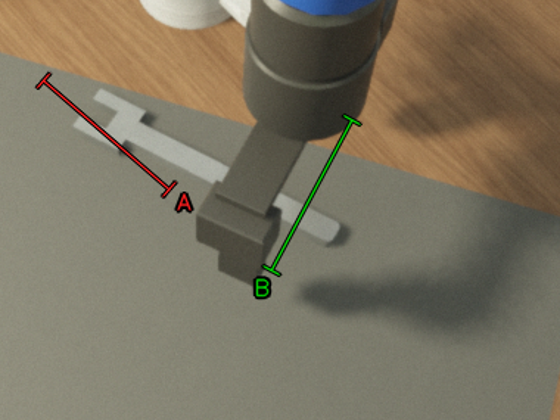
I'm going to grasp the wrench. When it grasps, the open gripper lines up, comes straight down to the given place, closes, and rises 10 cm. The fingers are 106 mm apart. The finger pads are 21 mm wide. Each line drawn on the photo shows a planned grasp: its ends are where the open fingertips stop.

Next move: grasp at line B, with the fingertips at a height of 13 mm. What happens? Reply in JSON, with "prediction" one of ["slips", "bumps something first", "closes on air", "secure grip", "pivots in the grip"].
{"prediction": "closes on air"}
